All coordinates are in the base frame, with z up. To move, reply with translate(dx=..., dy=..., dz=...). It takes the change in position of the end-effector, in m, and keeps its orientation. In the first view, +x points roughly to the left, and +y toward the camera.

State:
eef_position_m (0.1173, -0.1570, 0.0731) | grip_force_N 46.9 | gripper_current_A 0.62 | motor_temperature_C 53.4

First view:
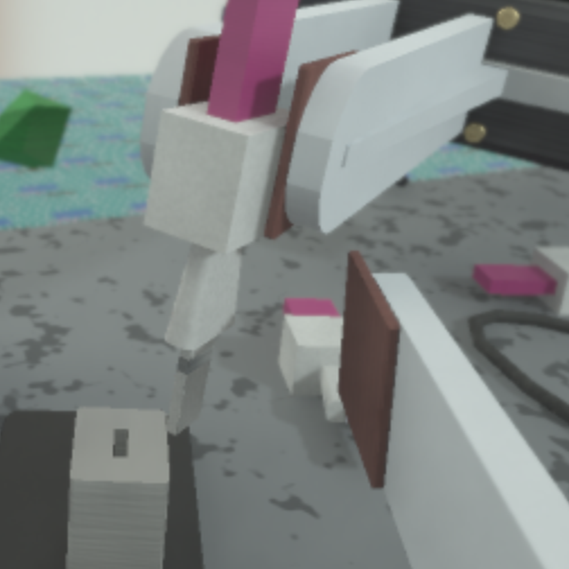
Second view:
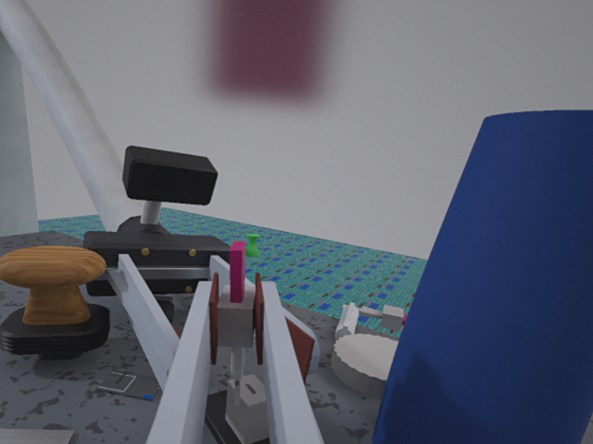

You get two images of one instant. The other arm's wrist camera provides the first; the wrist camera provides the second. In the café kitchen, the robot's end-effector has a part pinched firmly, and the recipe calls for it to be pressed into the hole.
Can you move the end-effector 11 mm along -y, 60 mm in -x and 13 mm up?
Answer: translate(dx=-0.0600, dy=-0.0110, dz=0.0130)
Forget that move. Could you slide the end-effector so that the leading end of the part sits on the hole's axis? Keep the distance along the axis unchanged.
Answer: translate(dx=0.0095, dy=0.0053, dz=0.0000)
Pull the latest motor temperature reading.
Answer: 53.4 C
